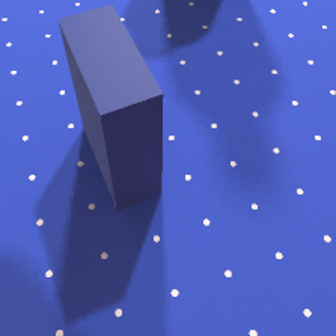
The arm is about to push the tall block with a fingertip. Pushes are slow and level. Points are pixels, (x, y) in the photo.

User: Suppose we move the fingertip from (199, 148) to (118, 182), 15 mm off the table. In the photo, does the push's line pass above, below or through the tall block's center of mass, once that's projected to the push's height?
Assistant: Below it

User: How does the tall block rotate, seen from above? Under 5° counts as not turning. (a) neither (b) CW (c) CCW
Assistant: b
